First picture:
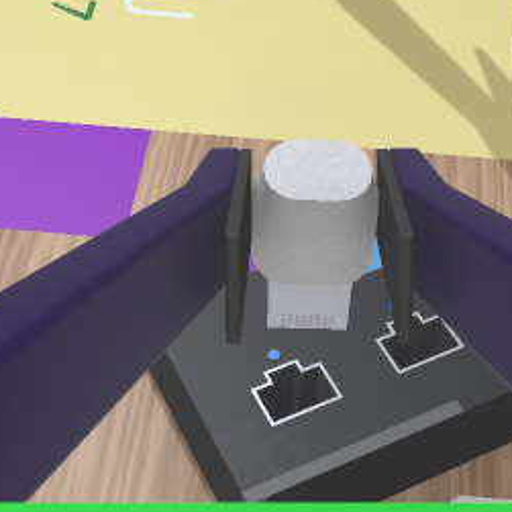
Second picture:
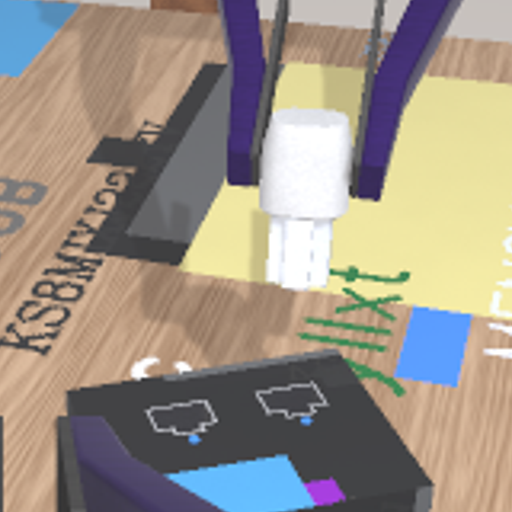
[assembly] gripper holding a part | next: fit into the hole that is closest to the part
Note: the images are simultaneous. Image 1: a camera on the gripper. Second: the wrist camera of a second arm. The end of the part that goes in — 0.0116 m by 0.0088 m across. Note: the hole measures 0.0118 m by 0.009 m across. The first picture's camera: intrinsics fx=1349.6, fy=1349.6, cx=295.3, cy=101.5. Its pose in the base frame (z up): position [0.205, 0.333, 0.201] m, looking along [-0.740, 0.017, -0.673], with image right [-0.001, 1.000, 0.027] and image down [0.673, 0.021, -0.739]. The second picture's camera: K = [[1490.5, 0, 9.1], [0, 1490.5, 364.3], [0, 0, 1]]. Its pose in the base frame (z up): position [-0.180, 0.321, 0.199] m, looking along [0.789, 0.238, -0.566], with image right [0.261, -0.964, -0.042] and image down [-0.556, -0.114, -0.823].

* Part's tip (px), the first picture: [306, 310]
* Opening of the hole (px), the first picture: [296, 393]
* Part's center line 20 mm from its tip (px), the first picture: [313, 230]
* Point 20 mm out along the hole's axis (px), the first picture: [300, 316]
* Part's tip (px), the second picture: [297, 278]
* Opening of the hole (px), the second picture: [291, 398]
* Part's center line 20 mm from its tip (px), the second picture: [304, 183]
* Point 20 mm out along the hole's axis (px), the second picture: [297, 316]
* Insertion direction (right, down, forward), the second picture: [0.04, 0.82, 0.57]
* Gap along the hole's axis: 26.4 mm
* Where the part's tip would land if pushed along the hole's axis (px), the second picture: [289, 386]
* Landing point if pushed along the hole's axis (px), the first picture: [301, 413]
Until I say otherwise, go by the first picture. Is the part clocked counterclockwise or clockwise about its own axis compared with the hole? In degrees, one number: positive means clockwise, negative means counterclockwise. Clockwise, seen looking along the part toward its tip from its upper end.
+27.0
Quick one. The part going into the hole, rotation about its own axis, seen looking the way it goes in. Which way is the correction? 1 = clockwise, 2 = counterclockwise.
2
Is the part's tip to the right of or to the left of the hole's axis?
Right
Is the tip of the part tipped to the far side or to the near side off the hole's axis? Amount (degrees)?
Far side, 6.0 degrees
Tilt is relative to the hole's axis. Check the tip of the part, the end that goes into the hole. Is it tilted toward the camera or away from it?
Away from it
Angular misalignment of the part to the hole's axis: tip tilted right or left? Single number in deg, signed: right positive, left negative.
-0.9
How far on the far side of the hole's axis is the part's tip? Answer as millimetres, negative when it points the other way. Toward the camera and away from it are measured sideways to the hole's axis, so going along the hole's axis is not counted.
-3.9
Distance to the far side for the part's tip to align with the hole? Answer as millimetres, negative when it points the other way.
+3.9
